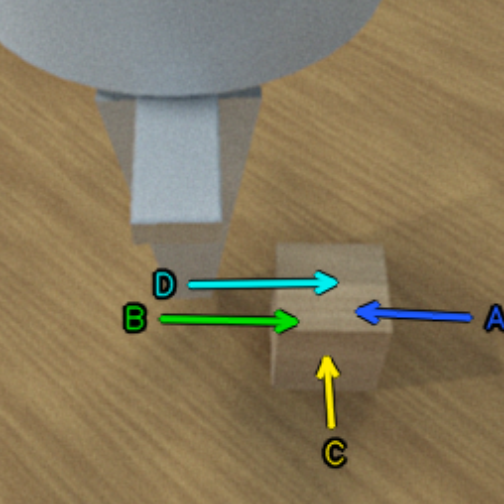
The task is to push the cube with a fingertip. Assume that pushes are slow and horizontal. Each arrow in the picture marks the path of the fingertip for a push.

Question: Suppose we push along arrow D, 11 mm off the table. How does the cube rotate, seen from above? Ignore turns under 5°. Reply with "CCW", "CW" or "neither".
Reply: CW
